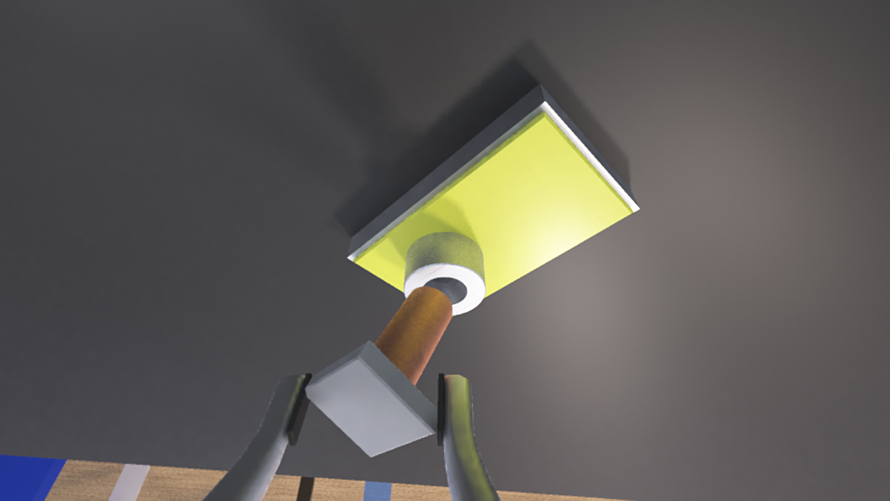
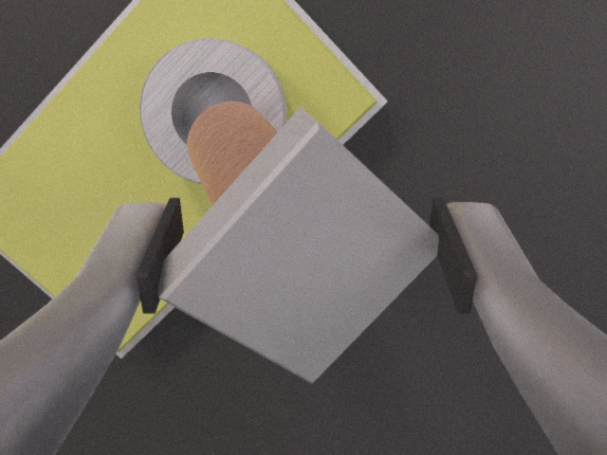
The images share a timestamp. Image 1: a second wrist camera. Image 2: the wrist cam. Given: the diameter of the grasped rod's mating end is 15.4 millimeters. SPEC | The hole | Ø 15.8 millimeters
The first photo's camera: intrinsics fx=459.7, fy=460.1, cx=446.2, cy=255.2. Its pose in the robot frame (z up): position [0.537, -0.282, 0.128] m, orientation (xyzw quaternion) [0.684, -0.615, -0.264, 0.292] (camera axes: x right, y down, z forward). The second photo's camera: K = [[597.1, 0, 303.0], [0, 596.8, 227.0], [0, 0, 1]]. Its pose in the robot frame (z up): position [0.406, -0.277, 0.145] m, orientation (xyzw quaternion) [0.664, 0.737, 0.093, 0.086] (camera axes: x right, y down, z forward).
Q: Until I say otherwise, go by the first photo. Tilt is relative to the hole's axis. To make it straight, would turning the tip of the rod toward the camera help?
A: Yes
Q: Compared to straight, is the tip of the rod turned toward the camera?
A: No
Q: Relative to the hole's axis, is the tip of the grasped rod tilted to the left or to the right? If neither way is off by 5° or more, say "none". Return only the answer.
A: right
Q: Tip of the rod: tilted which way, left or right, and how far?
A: 20° to the right
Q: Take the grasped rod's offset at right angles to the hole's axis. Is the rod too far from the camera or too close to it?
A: Too close to the camera, by 4 mm.
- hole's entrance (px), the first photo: [444, 291]
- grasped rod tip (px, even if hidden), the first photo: [431, 304]
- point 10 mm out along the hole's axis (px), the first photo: [444, 315]
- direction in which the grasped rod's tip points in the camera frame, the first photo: [0.34, -0.49, 0.80]
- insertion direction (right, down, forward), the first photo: [0.00, -0.72, 0.69]
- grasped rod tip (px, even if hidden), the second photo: [228, 141]
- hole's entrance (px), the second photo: [212, 114]
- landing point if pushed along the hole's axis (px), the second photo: [234, 136]
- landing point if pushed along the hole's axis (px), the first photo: [432, 283]
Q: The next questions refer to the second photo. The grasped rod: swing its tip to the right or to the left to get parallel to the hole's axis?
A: right
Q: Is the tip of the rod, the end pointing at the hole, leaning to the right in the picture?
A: No
